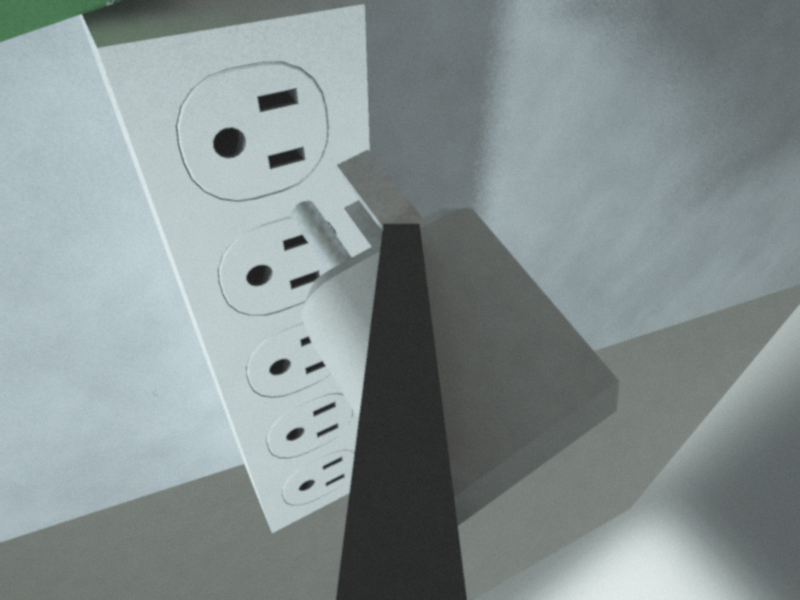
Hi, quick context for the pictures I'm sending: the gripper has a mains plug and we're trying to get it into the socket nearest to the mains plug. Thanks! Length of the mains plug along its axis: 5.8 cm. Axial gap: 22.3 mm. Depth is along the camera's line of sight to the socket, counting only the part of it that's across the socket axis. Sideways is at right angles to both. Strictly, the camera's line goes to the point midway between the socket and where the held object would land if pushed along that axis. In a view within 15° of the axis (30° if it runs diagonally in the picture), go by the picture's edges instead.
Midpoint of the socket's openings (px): (258, 136)
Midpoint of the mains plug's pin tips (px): (330, 193)
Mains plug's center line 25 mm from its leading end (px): (405, 298)
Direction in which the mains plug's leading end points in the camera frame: [-0.54, -0.75, 0.37]
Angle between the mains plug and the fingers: 33 degrees
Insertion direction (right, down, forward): [-0.50, -0.60, 0.62]
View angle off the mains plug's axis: 56 degrees
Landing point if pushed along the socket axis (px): (285, 140)
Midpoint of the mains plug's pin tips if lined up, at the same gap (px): (301, 190)

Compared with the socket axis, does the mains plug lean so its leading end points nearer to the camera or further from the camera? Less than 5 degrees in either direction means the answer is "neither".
Nearer

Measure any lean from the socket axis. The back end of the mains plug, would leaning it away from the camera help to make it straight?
No

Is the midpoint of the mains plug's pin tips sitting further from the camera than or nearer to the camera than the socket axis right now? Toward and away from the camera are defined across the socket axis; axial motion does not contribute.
Further

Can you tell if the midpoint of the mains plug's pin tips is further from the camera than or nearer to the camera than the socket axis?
Further

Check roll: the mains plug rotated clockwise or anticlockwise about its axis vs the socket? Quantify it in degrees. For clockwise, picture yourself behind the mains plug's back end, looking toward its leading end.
11 degrees anticlockwise

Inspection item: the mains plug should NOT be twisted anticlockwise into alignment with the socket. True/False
True
